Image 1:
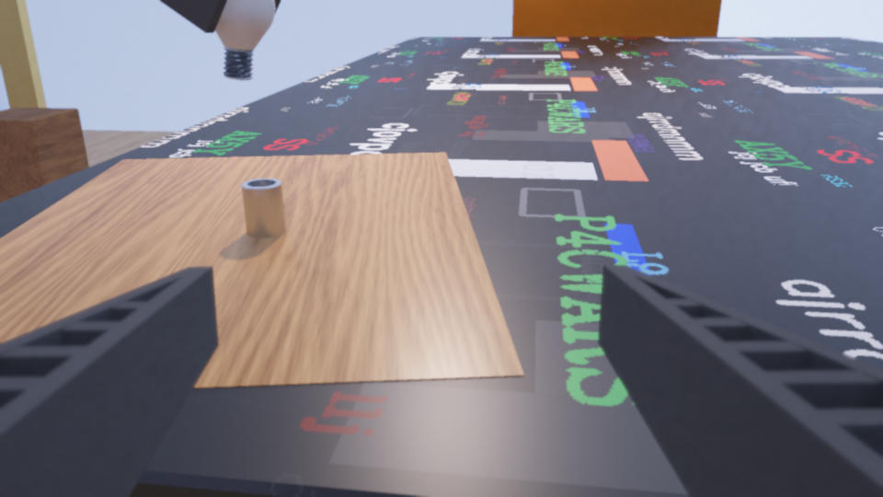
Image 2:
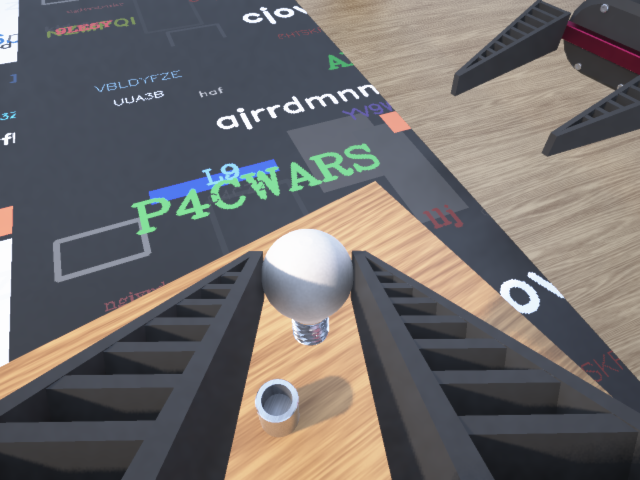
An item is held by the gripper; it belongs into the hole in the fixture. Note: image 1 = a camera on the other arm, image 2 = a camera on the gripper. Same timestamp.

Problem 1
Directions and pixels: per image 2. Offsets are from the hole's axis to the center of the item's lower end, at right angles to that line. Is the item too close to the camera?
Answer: No.
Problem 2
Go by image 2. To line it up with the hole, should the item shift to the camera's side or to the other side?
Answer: the camera's side
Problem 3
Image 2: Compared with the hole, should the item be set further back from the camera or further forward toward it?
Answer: Further forward
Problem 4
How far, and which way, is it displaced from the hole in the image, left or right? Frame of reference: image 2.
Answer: 14 mm right
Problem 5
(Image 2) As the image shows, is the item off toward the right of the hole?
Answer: Yes
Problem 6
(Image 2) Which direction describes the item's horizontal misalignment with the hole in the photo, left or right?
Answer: Right
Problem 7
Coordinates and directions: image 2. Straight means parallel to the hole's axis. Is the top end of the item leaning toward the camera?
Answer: No
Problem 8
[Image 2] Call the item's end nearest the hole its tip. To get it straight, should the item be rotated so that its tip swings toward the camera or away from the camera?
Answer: Away from the camera
